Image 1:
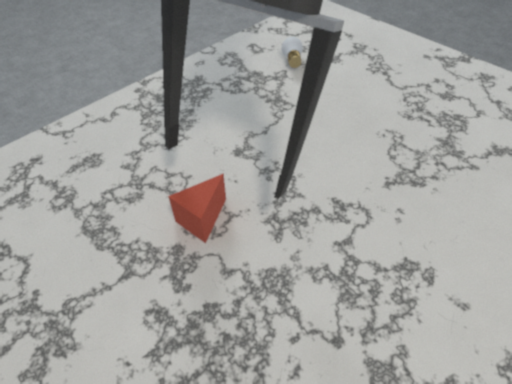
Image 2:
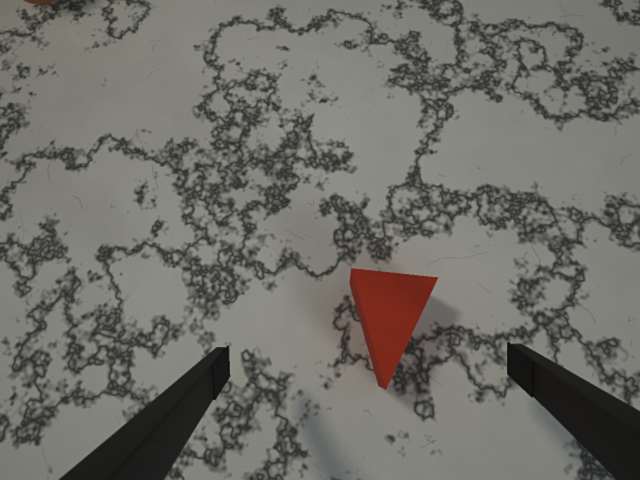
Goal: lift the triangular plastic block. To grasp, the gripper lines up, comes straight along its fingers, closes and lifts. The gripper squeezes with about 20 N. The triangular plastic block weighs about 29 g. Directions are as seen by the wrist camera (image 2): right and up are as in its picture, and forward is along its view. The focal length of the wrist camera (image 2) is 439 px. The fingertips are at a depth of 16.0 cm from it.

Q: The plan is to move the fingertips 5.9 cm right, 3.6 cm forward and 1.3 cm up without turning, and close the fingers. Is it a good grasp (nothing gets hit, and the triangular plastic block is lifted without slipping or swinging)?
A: No

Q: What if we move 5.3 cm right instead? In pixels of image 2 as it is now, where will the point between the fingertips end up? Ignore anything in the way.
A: [512, 359]

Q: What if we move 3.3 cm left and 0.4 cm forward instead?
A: [278, 356]
